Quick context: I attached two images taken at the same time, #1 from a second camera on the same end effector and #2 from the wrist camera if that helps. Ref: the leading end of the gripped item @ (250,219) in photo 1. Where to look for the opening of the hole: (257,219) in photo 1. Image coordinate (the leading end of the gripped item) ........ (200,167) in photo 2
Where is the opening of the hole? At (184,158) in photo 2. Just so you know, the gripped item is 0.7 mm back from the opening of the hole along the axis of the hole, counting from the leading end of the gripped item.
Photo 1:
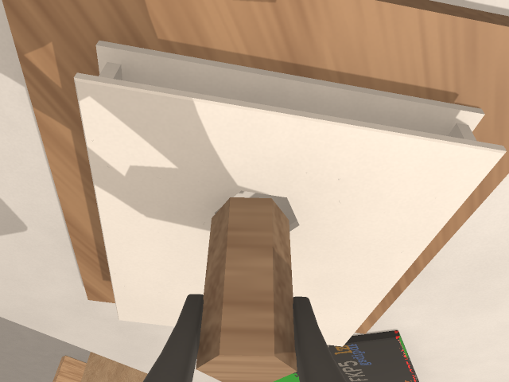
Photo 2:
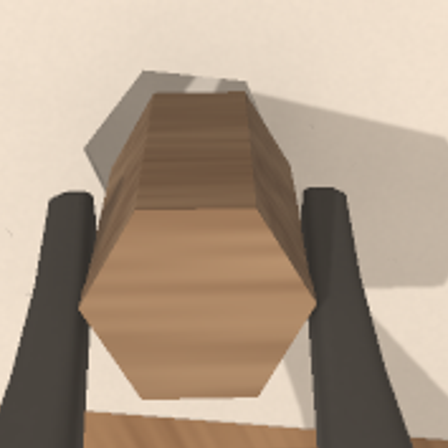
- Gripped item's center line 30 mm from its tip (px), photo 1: (247,336)
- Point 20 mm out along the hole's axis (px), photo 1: (253,288)
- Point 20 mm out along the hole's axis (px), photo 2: (188,232)
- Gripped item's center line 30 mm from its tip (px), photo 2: (198,274)
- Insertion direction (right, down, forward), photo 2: [-0.07, -0.33, 0.94]
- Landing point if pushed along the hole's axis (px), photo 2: (200,164)
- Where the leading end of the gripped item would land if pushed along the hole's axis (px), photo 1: (250,216)

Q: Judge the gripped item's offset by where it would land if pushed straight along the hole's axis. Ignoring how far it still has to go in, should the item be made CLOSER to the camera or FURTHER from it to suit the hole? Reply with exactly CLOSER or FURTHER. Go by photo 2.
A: CLOSER

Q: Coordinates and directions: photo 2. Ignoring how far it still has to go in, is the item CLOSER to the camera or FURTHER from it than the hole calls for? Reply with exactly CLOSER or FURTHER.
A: FURTHER

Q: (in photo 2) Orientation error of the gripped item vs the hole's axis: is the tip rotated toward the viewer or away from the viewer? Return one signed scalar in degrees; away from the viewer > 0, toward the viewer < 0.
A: 2.9

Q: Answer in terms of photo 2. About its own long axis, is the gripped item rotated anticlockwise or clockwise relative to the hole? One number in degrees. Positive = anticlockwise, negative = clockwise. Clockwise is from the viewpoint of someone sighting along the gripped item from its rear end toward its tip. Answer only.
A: 8.1

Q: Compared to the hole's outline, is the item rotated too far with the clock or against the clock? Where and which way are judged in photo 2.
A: against

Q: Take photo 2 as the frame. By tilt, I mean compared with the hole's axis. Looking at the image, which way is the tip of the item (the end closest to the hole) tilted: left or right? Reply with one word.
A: right

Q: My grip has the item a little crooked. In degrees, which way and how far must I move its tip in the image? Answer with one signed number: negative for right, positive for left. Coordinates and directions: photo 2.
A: 1.9°
